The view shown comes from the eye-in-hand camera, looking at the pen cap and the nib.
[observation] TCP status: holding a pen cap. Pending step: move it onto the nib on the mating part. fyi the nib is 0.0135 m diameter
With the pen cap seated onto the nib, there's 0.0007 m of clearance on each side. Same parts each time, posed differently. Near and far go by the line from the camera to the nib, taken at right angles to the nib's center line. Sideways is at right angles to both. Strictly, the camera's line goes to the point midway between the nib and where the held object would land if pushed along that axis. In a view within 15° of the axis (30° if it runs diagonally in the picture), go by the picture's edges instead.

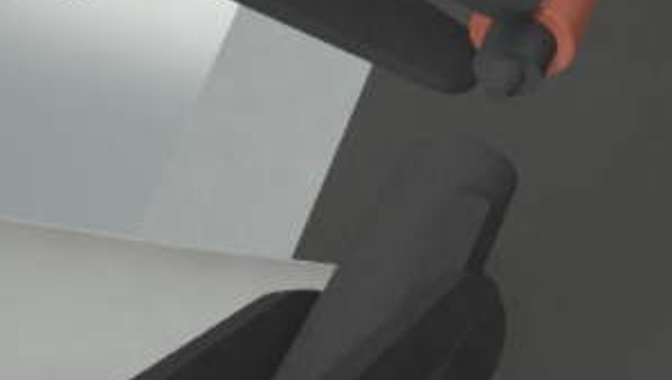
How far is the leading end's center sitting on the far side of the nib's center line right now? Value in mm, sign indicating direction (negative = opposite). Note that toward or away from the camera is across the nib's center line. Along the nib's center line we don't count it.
0
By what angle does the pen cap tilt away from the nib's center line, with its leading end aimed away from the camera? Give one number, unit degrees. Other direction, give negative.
0
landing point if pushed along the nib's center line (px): [496, 95]
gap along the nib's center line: 18 mm

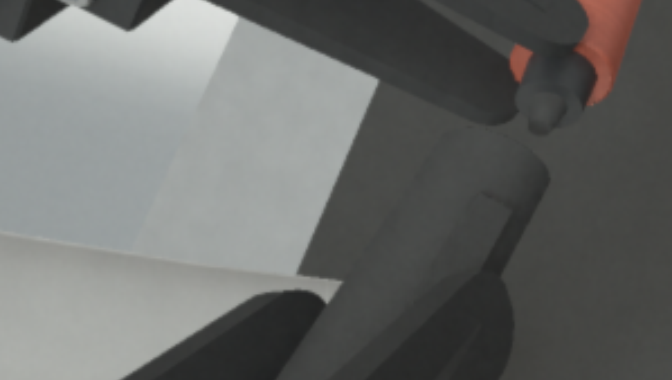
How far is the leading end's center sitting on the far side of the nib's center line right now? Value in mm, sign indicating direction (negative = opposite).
-6
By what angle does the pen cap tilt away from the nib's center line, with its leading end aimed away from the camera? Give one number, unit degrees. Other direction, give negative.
-10
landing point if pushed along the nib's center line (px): [523, 99]
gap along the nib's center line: 15 mm

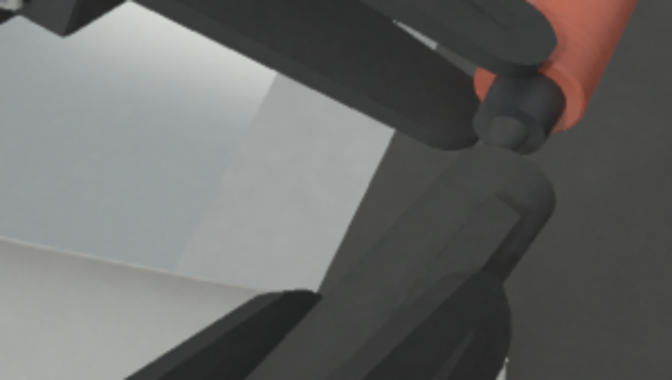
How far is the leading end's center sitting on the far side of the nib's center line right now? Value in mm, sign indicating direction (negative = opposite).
2
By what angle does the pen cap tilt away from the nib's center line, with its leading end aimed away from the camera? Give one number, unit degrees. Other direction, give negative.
2
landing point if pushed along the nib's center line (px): [512, 173]
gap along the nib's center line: 3 mm

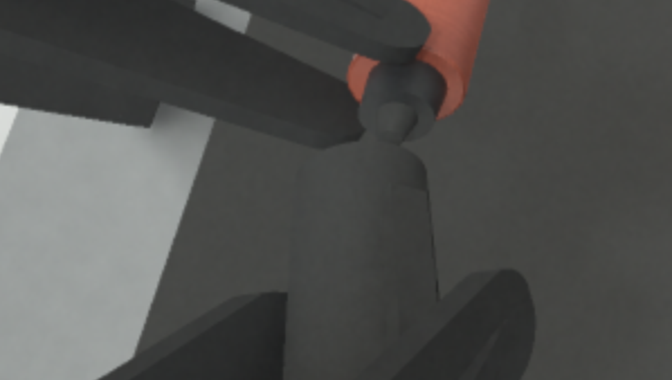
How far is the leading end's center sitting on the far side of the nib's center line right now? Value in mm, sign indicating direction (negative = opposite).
-2
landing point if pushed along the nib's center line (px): [381, 128]
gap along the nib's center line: 13 mm

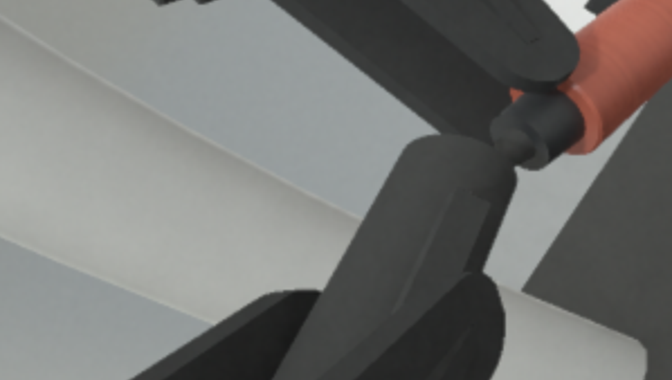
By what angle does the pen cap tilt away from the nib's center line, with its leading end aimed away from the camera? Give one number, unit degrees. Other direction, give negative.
11
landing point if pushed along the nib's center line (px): [481, 153]
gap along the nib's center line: 5 mm
